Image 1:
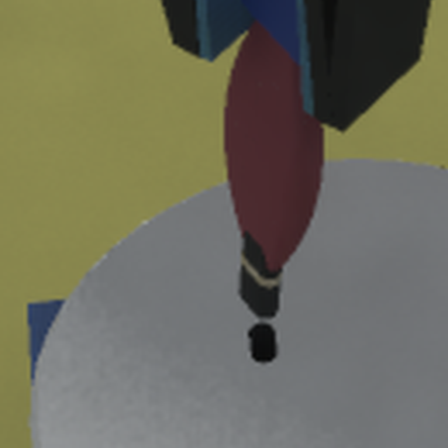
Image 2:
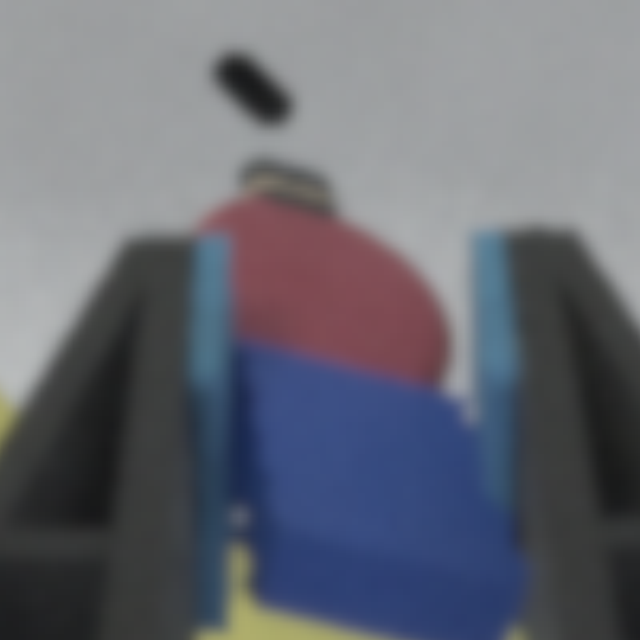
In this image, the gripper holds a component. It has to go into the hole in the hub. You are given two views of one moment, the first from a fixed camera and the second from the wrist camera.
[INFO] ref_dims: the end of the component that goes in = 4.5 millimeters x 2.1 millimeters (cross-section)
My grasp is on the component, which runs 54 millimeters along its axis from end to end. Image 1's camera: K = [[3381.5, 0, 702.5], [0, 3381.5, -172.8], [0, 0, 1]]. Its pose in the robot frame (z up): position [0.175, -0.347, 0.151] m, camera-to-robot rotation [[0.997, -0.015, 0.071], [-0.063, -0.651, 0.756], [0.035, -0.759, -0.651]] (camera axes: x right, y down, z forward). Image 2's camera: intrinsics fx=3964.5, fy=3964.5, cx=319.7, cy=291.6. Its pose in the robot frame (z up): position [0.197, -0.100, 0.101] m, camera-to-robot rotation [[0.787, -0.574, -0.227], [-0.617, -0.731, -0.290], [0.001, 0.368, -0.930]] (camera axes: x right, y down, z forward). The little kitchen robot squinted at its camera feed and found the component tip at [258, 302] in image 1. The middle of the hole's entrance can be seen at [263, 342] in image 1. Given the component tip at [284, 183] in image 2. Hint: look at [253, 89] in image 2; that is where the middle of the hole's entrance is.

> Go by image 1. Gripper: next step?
Tilt the component's back end 6.5 degrees to the left, pivoting on its leading end. Twist it 27.5 degrees clockwise, as seen from its back end. Move the component 2 mm away from the viewer. Then slide it straight in.

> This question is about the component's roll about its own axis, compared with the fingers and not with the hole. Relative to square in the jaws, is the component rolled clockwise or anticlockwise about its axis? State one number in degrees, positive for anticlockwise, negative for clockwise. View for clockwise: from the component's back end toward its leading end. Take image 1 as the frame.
-18.1
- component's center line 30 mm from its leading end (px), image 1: [281, 51]
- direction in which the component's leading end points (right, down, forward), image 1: [-0.14, 0.77, 0.62]
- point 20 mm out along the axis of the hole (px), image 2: [246, 236]
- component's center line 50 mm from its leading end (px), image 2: [381, 559]
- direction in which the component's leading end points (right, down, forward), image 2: [-0.08, -0.29, 0.96]
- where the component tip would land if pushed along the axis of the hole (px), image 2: [285, 126]
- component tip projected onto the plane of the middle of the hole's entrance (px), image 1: [262, 363]

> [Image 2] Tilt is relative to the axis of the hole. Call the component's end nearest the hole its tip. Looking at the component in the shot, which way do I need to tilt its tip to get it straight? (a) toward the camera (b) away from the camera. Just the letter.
a

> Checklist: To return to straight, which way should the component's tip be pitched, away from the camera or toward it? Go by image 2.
The tip should be pitched 5.1° toward the camera.

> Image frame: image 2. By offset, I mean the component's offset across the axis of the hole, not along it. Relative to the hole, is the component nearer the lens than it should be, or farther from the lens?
Farther

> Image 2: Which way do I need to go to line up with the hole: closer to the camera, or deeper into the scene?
Closer to the camera.
